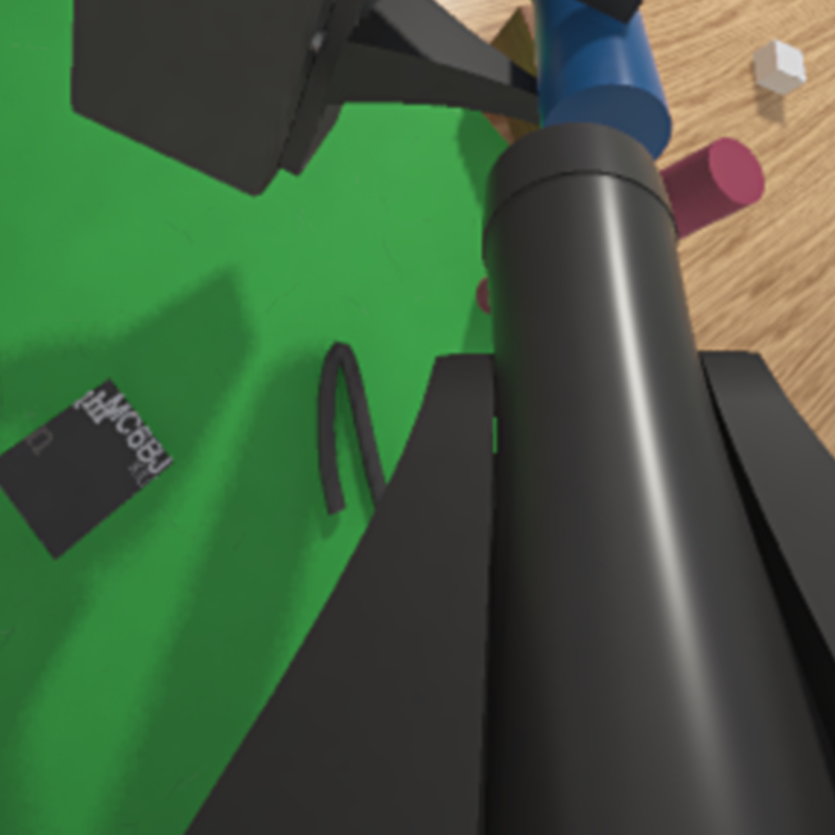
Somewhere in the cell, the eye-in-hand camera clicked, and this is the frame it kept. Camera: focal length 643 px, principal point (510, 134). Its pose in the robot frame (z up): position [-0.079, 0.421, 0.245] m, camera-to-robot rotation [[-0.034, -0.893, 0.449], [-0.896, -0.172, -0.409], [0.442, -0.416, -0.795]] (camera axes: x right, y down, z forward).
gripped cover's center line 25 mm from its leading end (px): (588, 318)
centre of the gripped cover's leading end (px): (572, 196)
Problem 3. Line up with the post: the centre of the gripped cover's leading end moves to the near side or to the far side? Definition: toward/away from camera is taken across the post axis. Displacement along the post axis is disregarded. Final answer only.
far side
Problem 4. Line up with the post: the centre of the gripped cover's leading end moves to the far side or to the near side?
far side
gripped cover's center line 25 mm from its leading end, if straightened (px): (586, 337)
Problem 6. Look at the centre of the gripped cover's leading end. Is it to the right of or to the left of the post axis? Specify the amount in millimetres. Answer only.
7.3 mm left
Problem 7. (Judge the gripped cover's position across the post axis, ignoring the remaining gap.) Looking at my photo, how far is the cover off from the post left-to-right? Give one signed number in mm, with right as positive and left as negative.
-7.3 mm
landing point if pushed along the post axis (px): (564, 120)
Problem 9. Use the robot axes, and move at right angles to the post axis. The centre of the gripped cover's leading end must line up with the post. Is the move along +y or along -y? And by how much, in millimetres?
8.7 mm -y
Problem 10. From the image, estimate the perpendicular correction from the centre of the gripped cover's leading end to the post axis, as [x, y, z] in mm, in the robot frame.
[-1.5, -8.7, 0.4]
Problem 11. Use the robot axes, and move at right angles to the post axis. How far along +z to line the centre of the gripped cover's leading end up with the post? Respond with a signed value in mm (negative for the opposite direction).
0.4
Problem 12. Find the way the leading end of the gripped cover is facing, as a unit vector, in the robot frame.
[0.87, -0.24, -0.44]
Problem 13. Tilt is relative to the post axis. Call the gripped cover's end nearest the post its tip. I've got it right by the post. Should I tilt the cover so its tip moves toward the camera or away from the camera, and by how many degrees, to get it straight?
Tip toward the camera, 9°
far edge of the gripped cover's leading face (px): (582, 259)
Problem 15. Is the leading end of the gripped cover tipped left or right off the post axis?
left
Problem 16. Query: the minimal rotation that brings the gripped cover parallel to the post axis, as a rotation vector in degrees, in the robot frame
[0, -8, 4]
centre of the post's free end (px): (606, 135)
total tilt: 9 degrees
